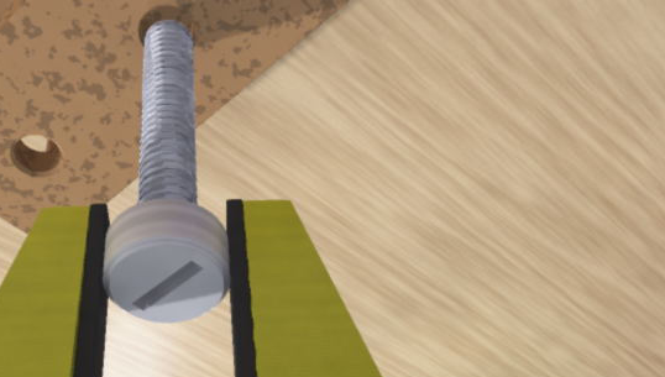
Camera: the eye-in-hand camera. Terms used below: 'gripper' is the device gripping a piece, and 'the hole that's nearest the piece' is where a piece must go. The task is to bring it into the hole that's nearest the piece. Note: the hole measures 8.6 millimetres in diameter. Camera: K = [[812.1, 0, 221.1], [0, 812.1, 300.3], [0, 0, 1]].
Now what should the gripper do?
It's lined up and straight, so push it straight in.
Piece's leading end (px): (168, 40)
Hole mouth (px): (168, 32)
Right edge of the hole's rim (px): (195, 33)
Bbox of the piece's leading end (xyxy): [145, 19, 192, 61]
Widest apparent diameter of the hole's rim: 53 px
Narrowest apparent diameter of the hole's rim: 47 px
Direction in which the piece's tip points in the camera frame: [-0.04, -0.75, 0.66]
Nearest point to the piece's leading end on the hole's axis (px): (168, 40)
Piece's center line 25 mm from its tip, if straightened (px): (168, 135)
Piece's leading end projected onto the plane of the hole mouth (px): (168, 32)
